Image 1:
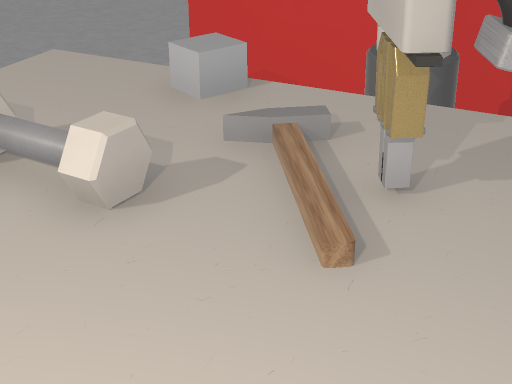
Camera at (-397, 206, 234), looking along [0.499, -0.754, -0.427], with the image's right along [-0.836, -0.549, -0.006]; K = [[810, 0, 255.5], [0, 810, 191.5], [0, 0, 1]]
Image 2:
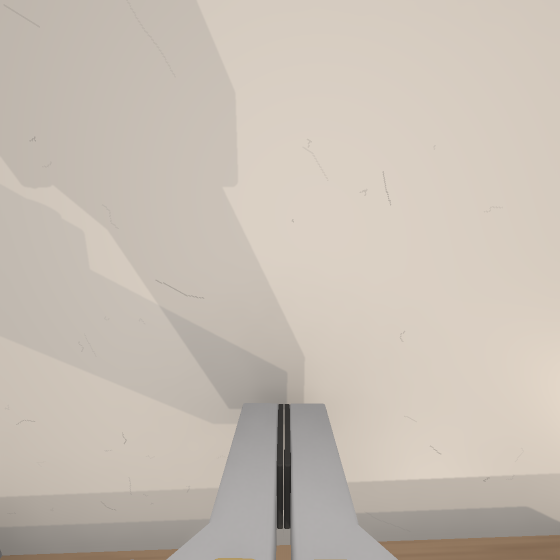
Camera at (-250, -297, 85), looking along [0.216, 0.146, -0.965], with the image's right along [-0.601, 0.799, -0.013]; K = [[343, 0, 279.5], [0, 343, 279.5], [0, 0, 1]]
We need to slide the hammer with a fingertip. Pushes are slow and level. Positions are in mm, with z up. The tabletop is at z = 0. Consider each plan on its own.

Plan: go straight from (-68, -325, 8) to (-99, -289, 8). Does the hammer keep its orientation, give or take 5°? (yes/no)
yes

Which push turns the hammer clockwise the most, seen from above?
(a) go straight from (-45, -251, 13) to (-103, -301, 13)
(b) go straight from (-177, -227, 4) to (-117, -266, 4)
(b)

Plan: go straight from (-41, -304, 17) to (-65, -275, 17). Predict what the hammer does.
It slides, and turns counterclockwise by about 25° (seen from above).

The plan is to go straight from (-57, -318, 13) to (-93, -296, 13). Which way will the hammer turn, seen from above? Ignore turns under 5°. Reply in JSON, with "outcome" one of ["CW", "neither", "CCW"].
{"outcome": "neither"}

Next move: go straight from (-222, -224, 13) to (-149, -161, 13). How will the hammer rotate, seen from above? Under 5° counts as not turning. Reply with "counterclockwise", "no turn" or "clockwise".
clockwise

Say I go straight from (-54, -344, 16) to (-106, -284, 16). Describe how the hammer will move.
It slides along with almost no turn.

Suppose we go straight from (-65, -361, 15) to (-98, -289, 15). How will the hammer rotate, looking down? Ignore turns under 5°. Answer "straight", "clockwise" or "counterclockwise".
straight

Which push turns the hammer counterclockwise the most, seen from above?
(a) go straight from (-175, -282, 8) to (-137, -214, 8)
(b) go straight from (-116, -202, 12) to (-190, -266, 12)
(b)
